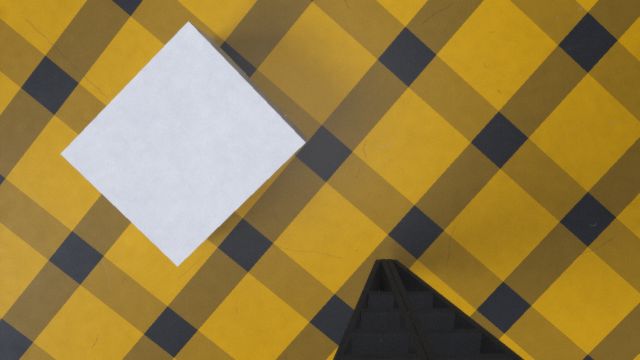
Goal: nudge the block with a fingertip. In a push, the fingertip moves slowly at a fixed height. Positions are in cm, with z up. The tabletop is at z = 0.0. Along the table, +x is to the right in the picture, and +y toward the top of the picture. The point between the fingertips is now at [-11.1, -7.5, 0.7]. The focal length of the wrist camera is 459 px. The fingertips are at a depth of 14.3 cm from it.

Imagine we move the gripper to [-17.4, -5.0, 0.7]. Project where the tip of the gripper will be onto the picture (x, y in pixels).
[179, 194]

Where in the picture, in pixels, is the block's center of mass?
[195, 145]

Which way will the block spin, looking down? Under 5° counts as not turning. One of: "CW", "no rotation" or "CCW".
CW

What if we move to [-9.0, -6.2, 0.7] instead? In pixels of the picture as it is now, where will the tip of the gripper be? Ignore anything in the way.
[455, 232]

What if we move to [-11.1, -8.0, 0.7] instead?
[385, 290]

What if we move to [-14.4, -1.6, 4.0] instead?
[261, 72]
